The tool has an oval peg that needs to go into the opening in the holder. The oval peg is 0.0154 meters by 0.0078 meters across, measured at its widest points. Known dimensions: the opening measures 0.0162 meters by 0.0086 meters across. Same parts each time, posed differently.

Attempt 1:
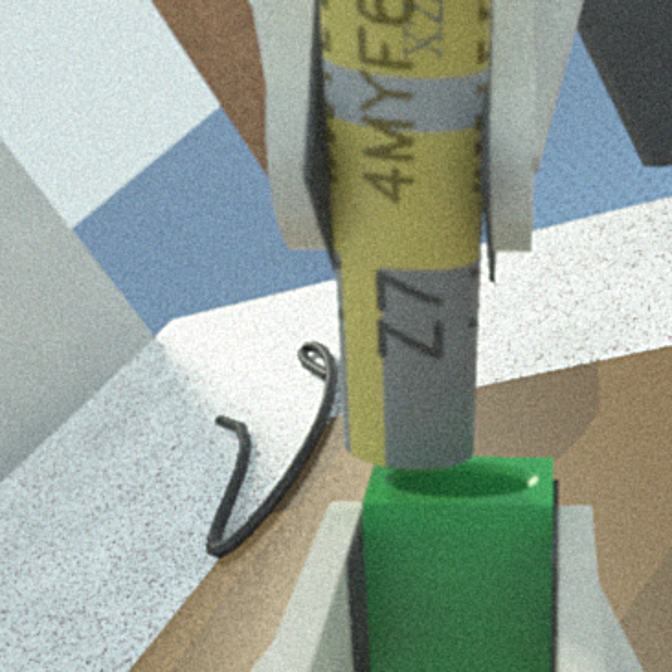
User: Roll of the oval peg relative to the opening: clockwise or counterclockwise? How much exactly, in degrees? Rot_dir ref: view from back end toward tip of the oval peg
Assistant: 0.3° counterclockwise
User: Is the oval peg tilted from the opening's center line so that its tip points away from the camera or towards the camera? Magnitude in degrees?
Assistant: 17.7° away
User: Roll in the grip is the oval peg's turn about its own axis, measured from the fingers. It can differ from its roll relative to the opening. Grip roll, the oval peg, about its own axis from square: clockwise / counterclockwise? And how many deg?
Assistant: 0.5° clockwise
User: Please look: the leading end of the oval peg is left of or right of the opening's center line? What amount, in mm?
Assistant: 6 mm left
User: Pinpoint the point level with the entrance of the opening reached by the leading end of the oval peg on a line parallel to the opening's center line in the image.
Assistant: (409,467)
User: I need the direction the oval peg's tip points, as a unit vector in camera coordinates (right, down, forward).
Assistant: [-0.07, 0.71, 0.70]

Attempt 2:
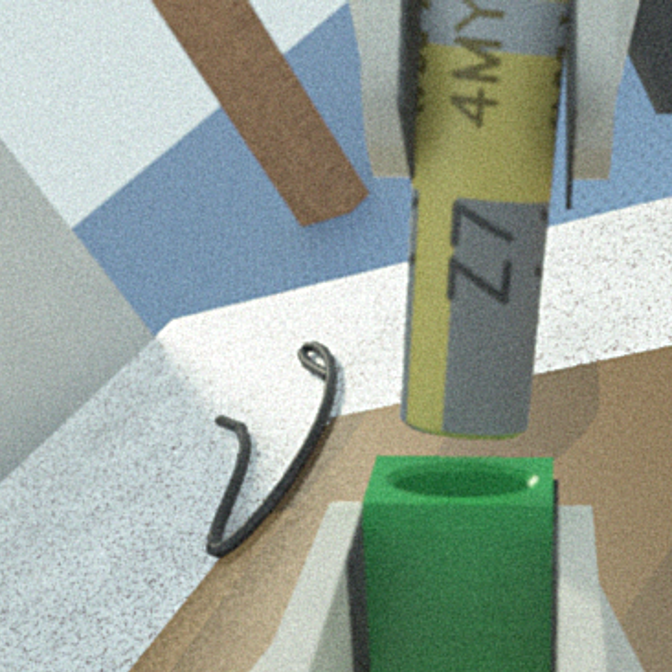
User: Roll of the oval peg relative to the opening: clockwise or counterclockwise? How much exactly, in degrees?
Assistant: 1.2° counterclockwise
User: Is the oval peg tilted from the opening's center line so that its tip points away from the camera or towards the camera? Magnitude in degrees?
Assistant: 0.9° towards
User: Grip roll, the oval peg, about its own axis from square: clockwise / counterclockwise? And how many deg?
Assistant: 0.6° counterclockwise
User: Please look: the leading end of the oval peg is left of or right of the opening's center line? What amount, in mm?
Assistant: 0 mm
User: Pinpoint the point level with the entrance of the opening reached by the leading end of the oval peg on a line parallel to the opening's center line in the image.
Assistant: (463,461)
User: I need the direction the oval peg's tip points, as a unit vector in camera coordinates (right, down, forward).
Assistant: [-0.10, 0.90, 0.43]

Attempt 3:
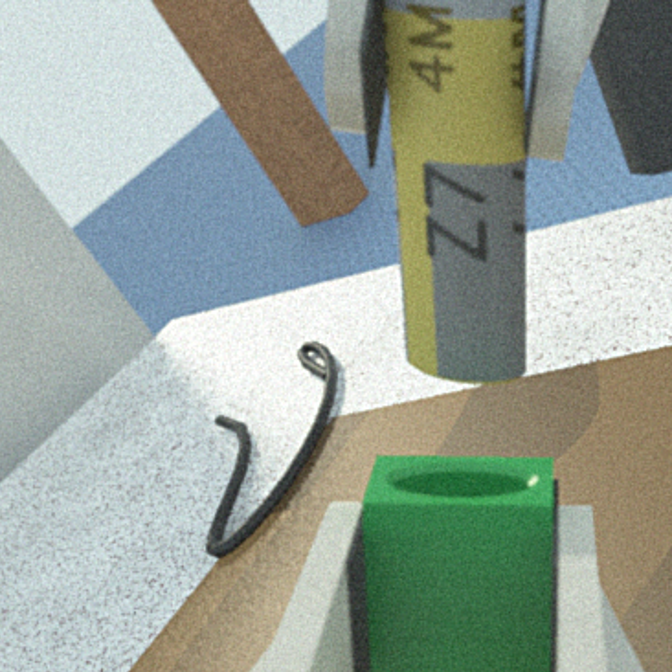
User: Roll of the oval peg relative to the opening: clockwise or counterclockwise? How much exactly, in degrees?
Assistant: 13.5° clockwise
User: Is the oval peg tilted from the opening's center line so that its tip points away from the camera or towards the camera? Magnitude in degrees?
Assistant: 10.7° away
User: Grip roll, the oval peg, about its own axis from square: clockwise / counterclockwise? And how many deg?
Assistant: 12.2° clockwise
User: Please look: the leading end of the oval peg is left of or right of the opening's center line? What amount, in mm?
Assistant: 1 mm right
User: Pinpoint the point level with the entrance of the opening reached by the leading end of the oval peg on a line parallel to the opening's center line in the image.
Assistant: (467,436)
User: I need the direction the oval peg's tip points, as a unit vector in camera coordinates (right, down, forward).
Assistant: [-0.01, 0.79, 0.61]

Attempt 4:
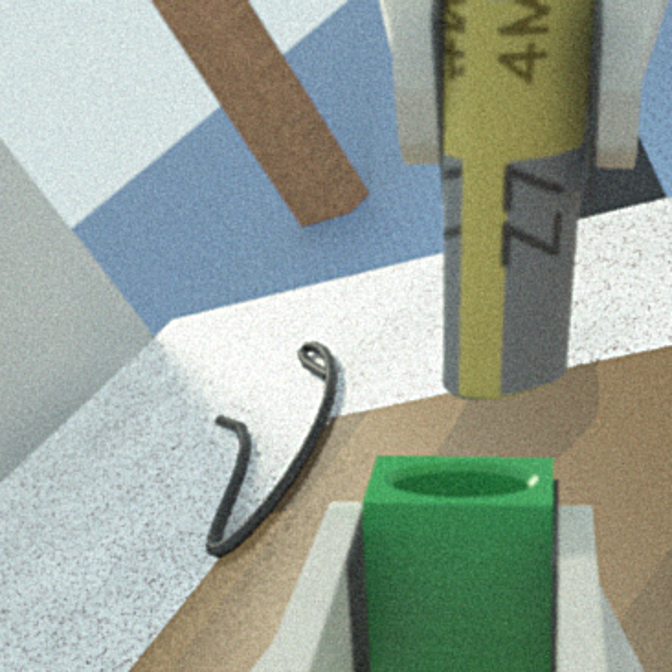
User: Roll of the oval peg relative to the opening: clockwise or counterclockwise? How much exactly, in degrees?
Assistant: 27.6° counterclockwise
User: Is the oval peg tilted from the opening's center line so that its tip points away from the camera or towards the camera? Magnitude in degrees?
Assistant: 11.0° away
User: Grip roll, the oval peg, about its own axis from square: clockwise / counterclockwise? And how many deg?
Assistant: 27.3° counterclockwise
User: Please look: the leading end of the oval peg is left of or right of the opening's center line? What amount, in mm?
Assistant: 5 mm right
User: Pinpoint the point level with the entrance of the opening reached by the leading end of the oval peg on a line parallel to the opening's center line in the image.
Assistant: (505,475)
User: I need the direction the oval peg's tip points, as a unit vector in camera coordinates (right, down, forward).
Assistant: [-0.06, 0.79, 0.61]

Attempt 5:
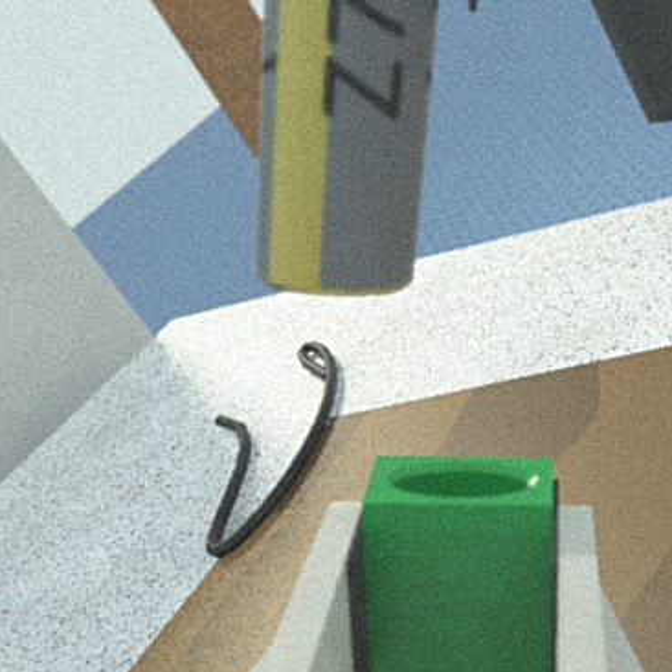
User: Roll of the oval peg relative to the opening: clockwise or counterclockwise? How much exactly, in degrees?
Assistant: 21.1° counterclockwise
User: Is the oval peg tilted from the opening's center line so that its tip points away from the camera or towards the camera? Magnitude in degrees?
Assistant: 1.4° away
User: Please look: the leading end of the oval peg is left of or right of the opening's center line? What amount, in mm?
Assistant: 12 mm left
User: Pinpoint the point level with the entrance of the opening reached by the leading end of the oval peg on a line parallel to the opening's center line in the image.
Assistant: (350,542)
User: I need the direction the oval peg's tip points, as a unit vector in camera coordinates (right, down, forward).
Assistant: [-0.14, 0.88, 0.46]

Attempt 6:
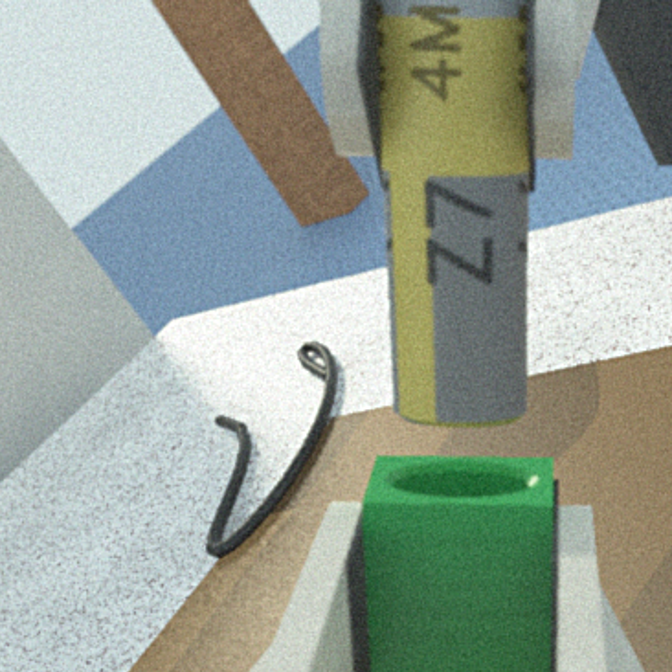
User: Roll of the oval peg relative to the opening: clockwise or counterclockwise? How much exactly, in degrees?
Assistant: 0.0°
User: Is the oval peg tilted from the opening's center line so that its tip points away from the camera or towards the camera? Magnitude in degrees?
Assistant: 0.0°
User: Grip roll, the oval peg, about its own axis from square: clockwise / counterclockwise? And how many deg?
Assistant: 0.0°
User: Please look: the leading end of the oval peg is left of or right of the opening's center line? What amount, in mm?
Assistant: 0 mm
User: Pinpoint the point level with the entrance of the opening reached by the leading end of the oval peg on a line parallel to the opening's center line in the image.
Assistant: (461,479)
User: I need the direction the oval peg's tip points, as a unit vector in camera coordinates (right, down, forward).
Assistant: [-0.02, 0.89, 0.45]

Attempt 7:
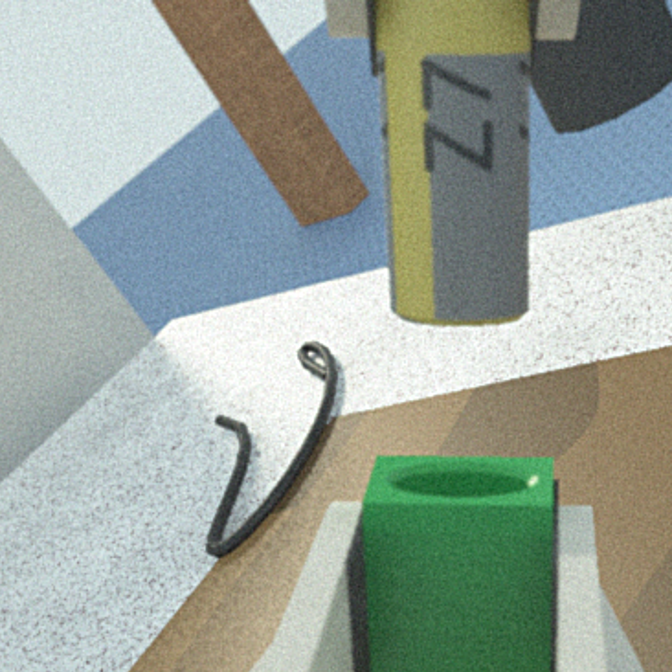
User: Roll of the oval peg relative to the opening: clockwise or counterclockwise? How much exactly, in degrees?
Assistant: 0.0°
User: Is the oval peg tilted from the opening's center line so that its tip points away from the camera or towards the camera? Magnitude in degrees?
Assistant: 0.3° away
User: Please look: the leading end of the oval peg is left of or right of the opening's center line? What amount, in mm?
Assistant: 0 mm
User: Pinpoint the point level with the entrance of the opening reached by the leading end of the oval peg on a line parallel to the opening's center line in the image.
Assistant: (462,479)
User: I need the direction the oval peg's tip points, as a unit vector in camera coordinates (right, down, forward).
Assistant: [-0.01, 0.89, 0.46]

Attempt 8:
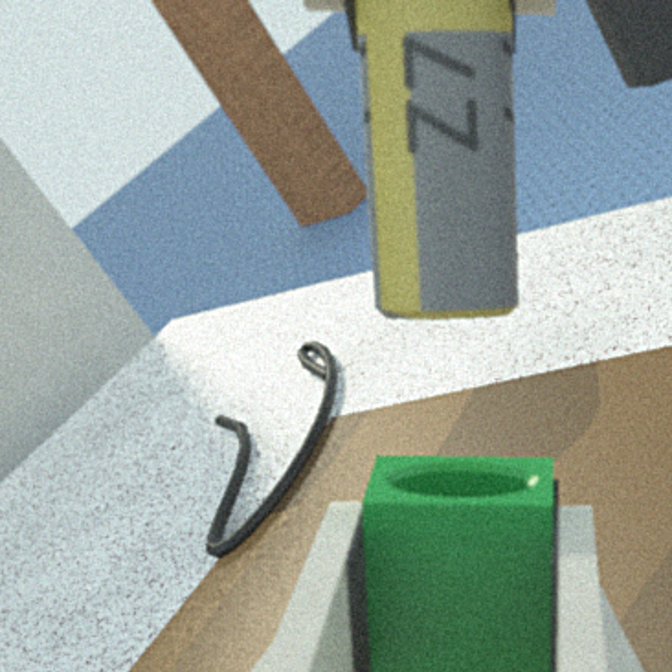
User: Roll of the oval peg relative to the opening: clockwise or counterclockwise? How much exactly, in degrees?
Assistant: 0.8° counterclockwise
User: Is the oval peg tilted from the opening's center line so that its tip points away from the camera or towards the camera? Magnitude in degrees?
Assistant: 9.8° towards
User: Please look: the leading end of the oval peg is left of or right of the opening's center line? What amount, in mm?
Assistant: 1 mm left
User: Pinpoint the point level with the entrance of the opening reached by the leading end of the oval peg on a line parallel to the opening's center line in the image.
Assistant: (451,499)
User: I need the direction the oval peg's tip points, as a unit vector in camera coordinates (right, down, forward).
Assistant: [0.02, 0.95, 0.30]
